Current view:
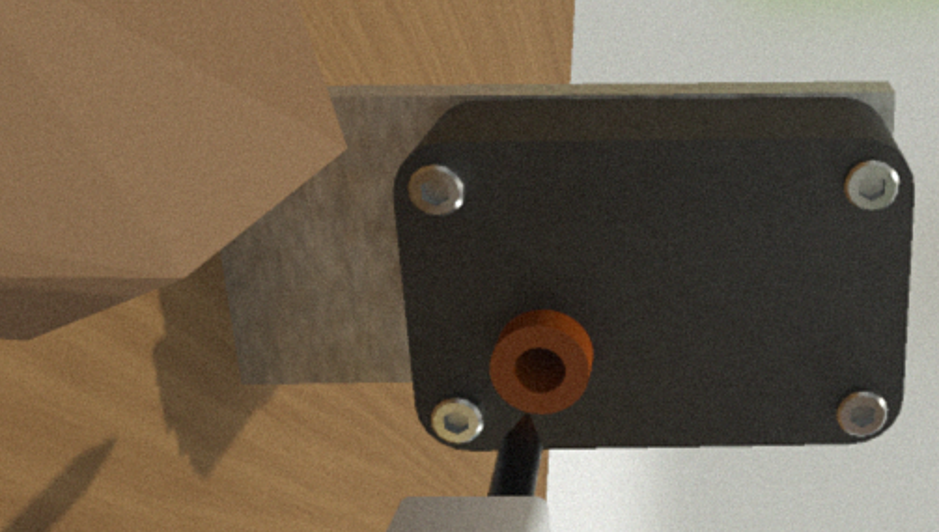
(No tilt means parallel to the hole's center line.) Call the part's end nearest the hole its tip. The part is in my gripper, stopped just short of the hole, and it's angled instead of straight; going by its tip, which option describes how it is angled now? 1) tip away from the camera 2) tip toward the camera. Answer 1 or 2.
1
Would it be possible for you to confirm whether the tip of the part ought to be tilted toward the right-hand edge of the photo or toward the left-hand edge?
It ought to be tilted toward the right-hand edge.
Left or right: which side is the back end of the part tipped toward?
Right
